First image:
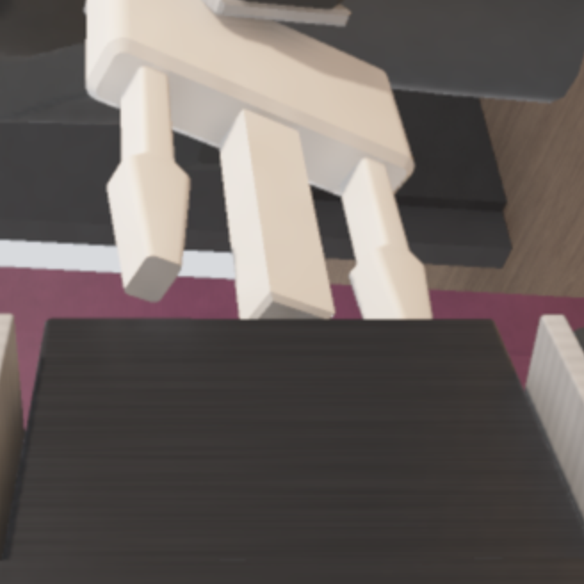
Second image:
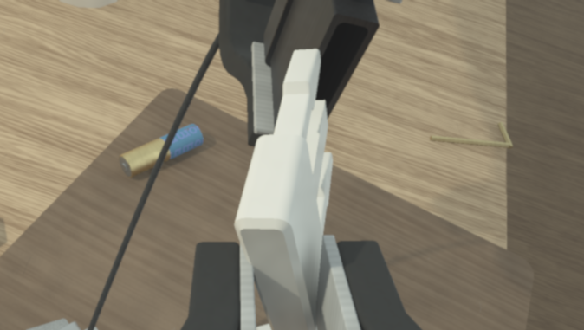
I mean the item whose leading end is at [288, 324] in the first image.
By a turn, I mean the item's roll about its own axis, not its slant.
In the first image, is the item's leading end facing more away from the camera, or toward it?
toward

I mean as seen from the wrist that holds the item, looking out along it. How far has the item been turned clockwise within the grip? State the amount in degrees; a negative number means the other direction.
-13

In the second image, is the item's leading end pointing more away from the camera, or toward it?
away

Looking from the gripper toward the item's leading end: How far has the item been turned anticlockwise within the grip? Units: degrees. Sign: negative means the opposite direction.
13

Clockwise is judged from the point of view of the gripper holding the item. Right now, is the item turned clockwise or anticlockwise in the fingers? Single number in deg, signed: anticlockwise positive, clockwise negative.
13
